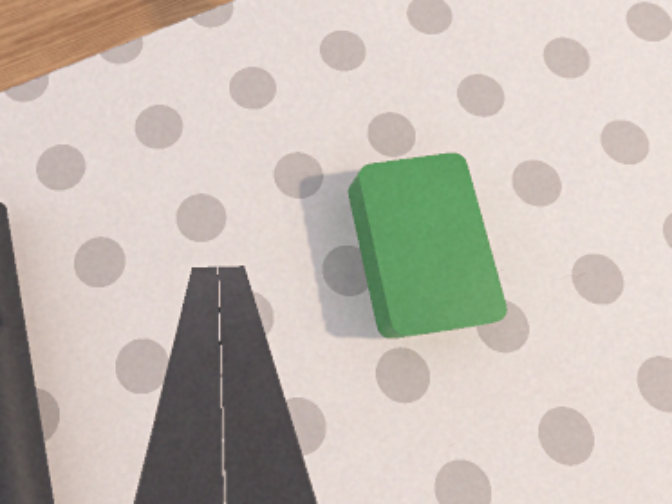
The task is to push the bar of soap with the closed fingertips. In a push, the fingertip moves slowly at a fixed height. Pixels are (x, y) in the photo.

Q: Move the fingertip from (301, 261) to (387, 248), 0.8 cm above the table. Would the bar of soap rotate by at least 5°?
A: No
